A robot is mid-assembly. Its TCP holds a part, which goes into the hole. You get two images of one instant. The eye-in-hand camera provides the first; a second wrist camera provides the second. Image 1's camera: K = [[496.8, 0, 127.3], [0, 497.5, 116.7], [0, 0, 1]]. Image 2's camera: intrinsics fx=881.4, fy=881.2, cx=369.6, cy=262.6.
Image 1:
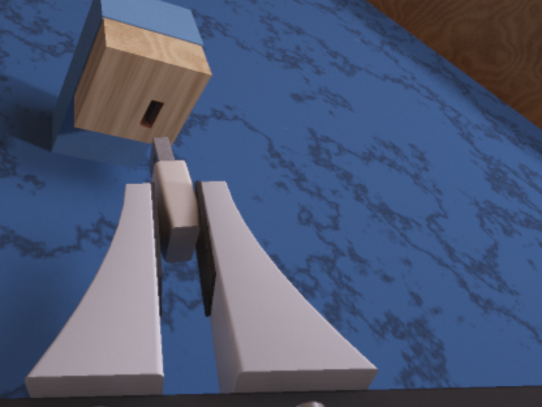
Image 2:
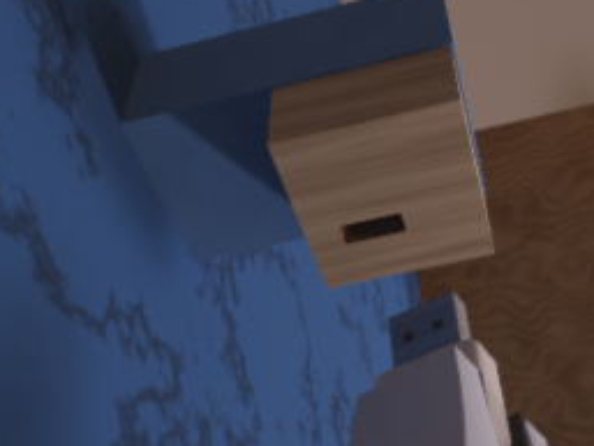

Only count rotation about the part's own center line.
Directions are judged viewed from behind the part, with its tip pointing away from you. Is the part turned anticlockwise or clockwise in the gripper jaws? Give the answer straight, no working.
Clockwise
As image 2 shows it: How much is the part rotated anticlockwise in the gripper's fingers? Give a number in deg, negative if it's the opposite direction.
-6
